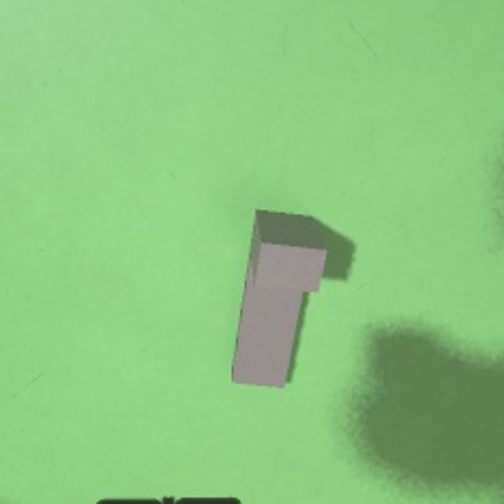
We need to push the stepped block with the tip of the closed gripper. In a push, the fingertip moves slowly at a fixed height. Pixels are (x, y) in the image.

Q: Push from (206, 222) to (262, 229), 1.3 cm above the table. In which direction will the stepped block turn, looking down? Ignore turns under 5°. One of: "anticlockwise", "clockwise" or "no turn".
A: clockwise
